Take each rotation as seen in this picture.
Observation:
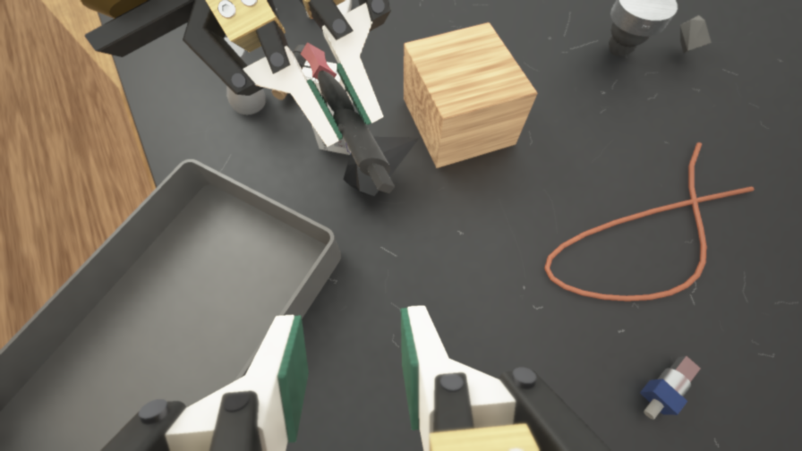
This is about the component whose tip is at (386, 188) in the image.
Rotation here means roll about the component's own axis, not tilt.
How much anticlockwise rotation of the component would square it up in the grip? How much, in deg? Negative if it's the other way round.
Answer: -32
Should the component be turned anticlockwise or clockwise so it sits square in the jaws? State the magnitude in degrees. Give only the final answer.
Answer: clockwise, 32°
